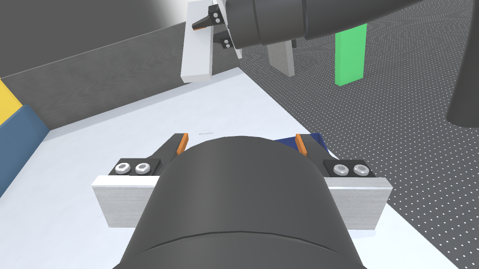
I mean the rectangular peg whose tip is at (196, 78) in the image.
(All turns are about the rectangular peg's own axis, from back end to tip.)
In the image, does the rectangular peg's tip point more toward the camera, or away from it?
Toward
